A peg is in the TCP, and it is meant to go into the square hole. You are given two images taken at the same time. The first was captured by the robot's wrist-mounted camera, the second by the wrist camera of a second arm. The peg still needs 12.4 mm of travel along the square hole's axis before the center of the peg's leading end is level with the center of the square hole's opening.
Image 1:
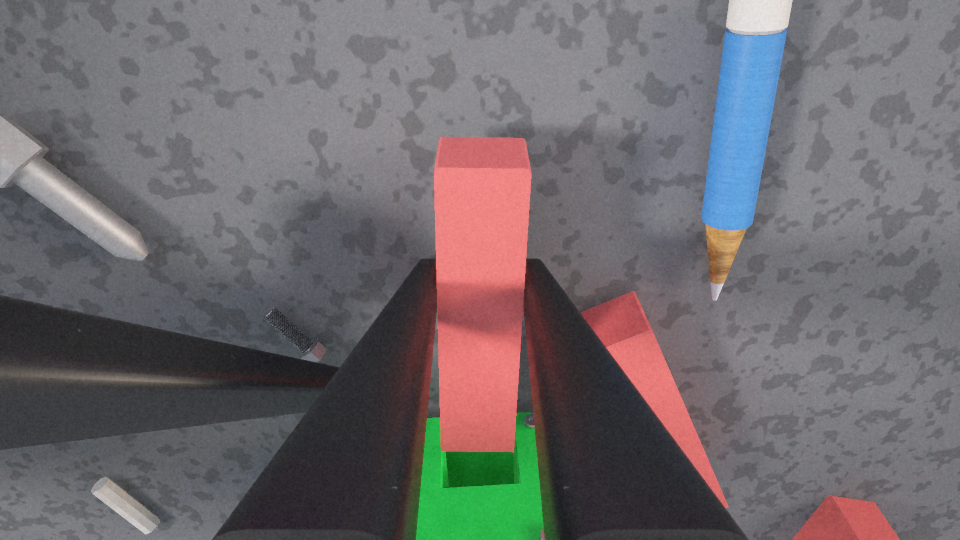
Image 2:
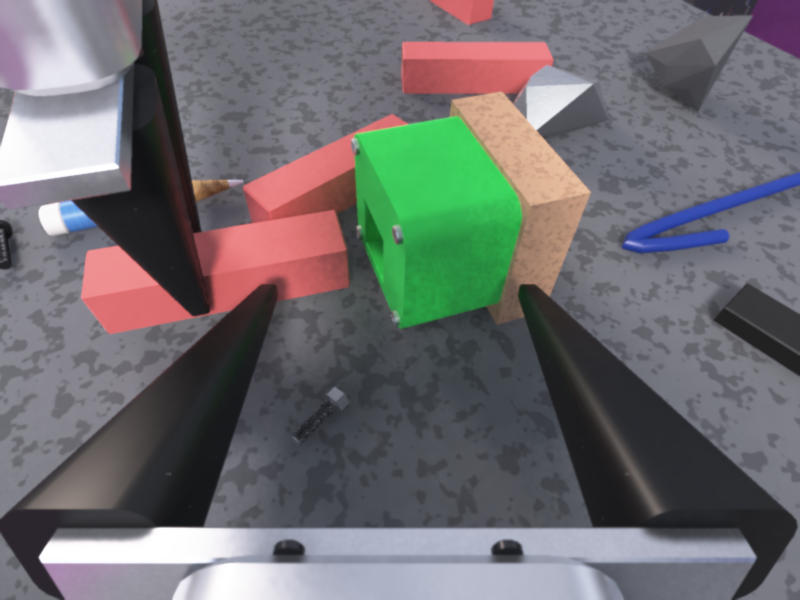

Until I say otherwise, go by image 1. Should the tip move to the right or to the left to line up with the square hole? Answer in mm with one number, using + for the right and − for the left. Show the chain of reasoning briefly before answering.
Tip at [477, 426], square hole at [479, 454]
Gap along the axis ≈ 12.4 mm
Pushed straight in, it lands at [479, 454]
Its miss has a component of 0.0 px to the right
Scale that way ≈ 3.09 px/mm
Offset = 0.0 / 3.09 = 0.0 mm
=> 0.0

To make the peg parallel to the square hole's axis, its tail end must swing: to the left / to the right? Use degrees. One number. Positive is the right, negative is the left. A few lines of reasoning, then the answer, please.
Tip at [477, 426]
50 mm back along its center line: [479, 293]
If it were straight, that would be at [469, 294]
The difference has a component of 10.8 px to the right
At about 3.69 px/mm, that's 10.8 / 3.69 = 2.9 mm
Its tail end leans asin(2.9 / 50) = 3° that way, so its tip points to the left
=> -3

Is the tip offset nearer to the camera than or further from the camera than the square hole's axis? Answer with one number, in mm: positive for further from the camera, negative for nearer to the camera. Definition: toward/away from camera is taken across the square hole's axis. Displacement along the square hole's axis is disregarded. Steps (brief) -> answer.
Image 1: tip at [477, 426], square hole at [479, 454]
Image 2: tip at [343, 248], square hole at [373, 241]
Let g be the gap along the axis, d the offset away from image 1's camera, and s the offset to the right in image 1
s ≈ 0.0 mm
In image 1 it looks 8.3 mm out along the axis: 0.66 g + 0.75 d = 8.3
In image 2 it looks 12.2 mm out along the axis: 0.98 g + 0.14 d + 0.14 s = 12.2
Solving: g = 12.4 mm, d = 0.1 mm
=> +0.1

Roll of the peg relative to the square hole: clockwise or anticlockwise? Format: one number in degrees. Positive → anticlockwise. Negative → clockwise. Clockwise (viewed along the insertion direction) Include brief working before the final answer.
Across its tip, its midline runs from [445, 426] to [509, 427]
Matched to the square hole, that would run from [445, 427] to [509, 426]
So it's rolled about 2° clockwise
=> -2
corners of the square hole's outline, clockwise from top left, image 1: [443, 429], [512, 425], [519, 482], [442, 486]
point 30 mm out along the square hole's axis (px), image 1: [474, 384]
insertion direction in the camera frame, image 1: [0.04, 0.85, 0.53]
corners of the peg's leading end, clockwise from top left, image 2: [336, 212], [347, 249], [350, 284], [339, 247]
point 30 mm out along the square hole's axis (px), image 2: [299, 258]
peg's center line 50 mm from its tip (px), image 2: [212, 272]
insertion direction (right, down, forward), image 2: [0.95, -0.24, 0.22]
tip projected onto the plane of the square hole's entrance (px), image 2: [373, 241]

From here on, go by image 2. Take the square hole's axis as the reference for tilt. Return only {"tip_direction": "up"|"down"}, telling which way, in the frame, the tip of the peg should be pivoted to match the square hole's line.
{"tip_direction": "up"}

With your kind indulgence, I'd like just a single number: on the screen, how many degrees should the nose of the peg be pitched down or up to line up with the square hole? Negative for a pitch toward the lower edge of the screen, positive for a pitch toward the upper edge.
+2°

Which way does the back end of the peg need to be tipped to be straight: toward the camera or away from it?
The back end needs to be tipped toward the camera.

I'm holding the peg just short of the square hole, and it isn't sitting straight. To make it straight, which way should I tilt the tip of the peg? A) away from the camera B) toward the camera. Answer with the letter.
A
